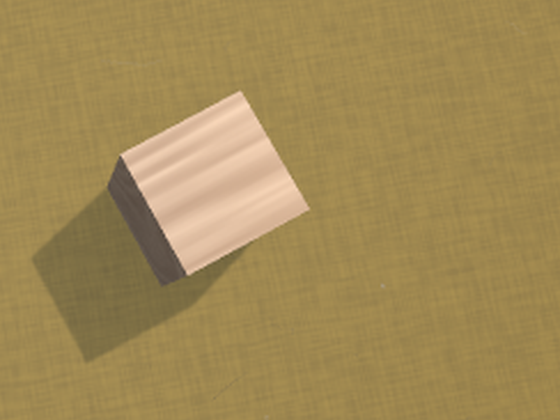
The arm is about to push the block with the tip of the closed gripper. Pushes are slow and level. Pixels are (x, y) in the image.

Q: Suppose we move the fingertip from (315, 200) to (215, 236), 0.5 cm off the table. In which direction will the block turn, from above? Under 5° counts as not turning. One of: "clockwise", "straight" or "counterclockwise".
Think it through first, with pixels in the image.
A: In the image, it goes mostly left.
The center of mass is at (197, 197). Projected to the push's height, it's at (186, 207).
The push's line passes below the center of mass.
Pushing left, below the center of mass, turns it clockwise.
Answer: clockwise
